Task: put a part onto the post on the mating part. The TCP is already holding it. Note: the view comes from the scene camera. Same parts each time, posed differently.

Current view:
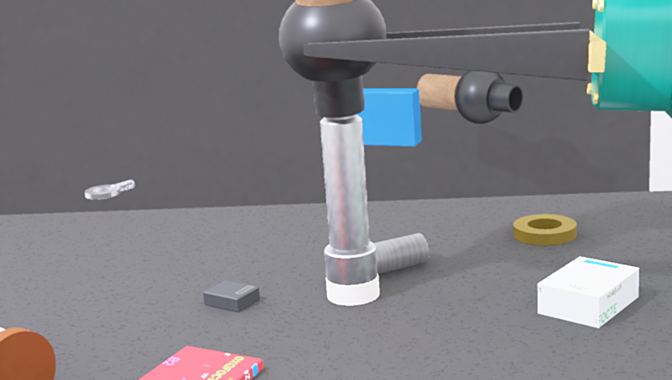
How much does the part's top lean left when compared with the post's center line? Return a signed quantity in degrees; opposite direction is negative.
2
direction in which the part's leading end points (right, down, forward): [0.10, 0.92, 0.38]
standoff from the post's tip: 2.9 mm

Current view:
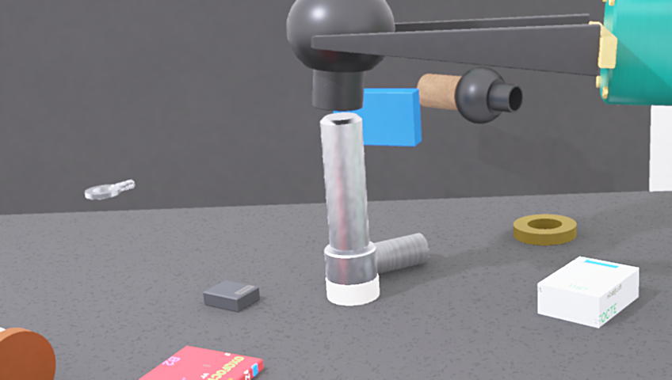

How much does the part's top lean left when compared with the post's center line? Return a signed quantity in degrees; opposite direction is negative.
-6
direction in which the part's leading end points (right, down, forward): [-0.04, 0.95, 0.31]
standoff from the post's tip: 6.2 mm

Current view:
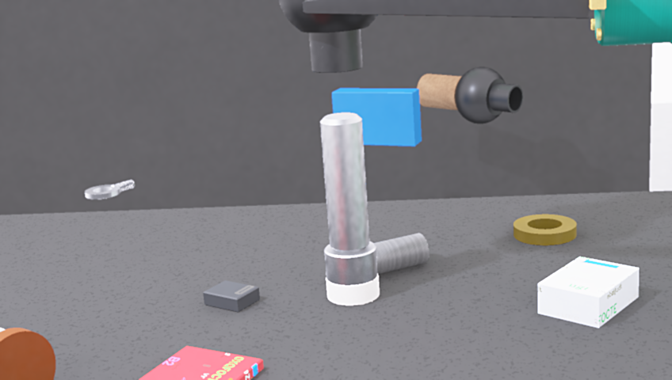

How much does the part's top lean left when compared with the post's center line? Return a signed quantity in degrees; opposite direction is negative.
0
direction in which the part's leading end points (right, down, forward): [0.07, 0.96, 0.28]
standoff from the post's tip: 22.7 mm

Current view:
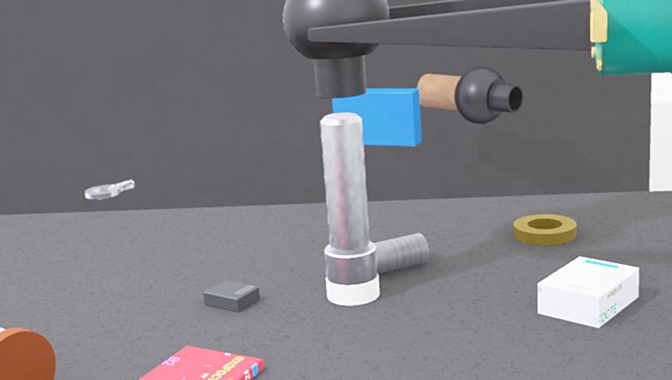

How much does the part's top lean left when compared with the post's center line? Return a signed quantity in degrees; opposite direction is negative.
0
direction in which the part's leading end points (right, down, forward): [0.07, 0.96, 0.28]
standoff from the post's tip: 10.3 mm

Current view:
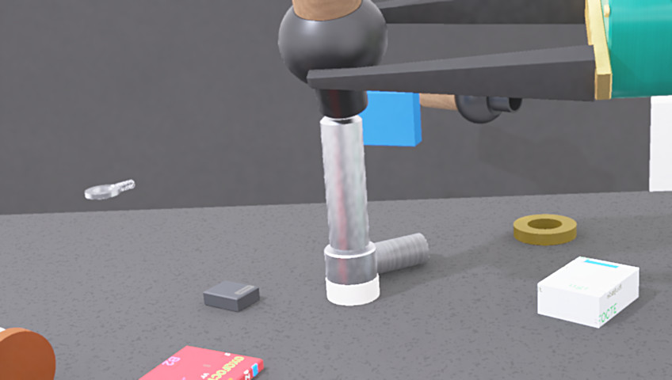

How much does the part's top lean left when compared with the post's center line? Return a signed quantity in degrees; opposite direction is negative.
4
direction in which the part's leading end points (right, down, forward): [0.14, 0.78, 0.61]
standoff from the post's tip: 5.2 mm

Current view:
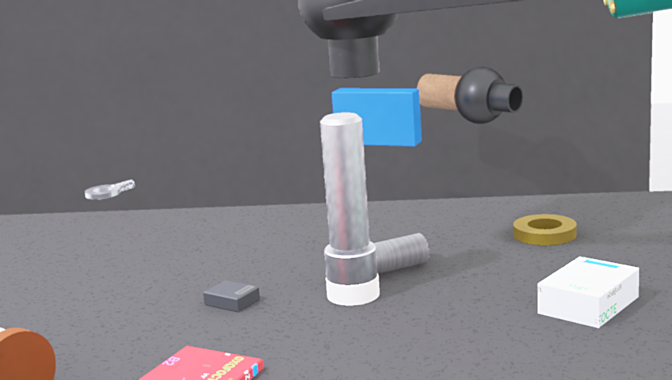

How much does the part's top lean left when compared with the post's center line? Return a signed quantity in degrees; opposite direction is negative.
0
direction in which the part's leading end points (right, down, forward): [0.07, 0.95, 0.29]
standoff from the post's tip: 17.3 mm

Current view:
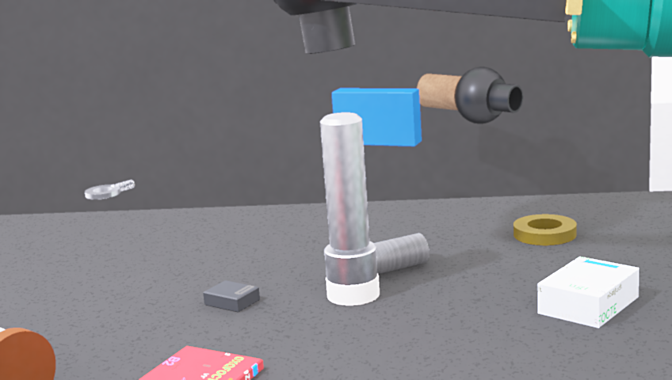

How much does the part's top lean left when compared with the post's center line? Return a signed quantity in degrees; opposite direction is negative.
6
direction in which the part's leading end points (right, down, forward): [0.17, 0.96, 0.23]
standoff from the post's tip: 30.5 mm

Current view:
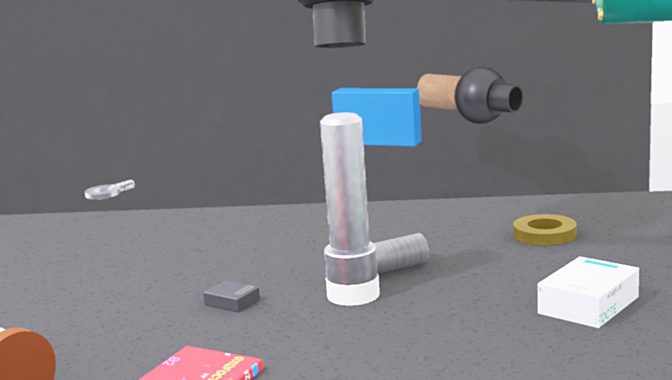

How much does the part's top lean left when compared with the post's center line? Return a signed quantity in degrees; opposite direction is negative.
-1
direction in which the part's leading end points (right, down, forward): [0.05, 1.00, 0.07]
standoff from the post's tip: 33.3 mm
